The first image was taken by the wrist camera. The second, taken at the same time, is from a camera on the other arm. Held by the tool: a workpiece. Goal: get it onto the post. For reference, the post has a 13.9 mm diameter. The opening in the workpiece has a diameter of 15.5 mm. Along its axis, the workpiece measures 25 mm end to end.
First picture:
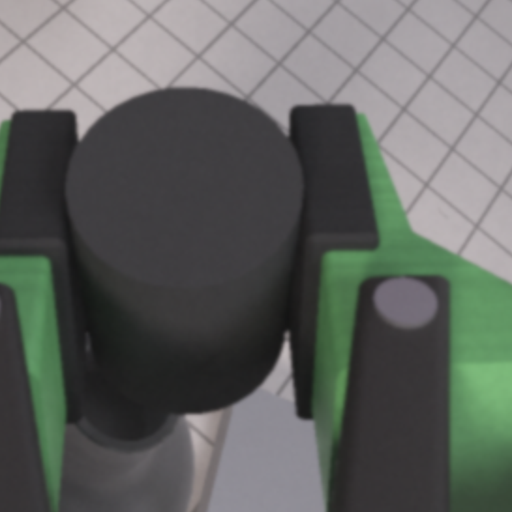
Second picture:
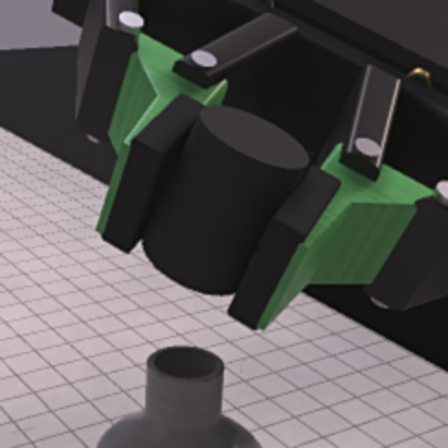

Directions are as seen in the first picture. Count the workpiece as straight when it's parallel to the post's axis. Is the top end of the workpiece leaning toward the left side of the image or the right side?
Left side

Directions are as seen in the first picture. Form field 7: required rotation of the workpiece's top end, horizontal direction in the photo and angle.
Right, 22°

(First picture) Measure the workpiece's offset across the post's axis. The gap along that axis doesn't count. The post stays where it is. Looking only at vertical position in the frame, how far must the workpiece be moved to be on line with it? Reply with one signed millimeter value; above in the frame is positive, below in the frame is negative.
+0.6 mm
